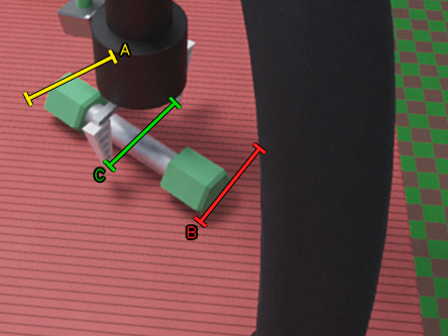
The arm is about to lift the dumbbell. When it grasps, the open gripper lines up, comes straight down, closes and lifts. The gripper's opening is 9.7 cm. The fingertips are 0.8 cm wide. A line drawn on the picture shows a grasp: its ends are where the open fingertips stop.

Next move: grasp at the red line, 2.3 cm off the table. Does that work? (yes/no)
no
